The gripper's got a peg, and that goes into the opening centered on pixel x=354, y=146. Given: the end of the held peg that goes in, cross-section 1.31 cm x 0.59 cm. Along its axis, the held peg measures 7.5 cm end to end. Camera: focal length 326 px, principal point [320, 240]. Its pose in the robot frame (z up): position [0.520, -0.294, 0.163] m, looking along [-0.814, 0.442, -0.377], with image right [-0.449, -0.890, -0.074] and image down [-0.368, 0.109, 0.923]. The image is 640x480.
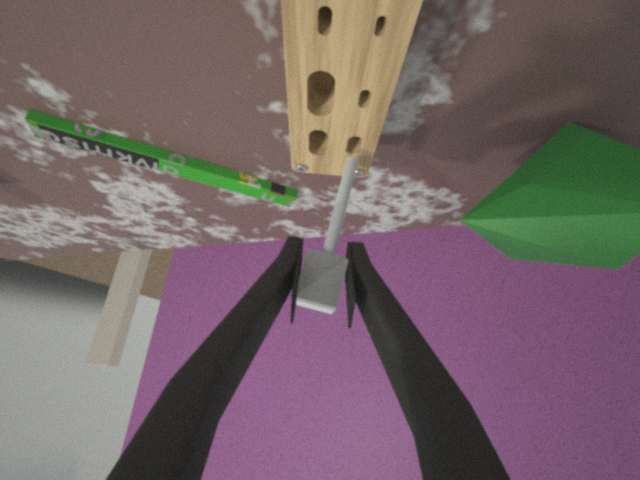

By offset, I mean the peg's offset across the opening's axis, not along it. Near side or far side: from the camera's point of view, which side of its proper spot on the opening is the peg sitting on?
Far side

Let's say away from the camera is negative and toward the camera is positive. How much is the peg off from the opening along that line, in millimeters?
-7 mm

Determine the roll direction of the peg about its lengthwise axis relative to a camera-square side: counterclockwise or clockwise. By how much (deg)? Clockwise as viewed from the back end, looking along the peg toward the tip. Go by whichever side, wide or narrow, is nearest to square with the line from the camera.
counterclockwise, 1 degree

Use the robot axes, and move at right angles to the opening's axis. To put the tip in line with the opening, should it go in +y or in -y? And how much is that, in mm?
-y, 4 mm

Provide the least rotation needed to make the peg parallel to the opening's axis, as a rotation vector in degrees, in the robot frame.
[10, -2, 0]

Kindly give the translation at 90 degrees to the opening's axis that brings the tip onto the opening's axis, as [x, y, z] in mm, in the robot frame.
[5.9, -3.5, 0.0]

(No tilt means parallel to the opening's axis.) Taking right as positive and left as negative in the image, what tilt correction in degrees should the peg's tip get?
-10°

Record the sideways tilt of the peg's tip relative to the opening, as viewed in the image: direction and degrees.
Right, 10°

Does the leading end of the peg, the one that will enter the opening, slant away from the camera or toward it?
toward
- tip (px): [351, 164]
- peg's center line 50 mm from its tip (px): [328, 254]
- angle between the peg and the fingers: 44 degrees
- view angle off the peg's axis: 57 degrees
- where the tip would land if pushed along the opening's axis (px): [352, 155]
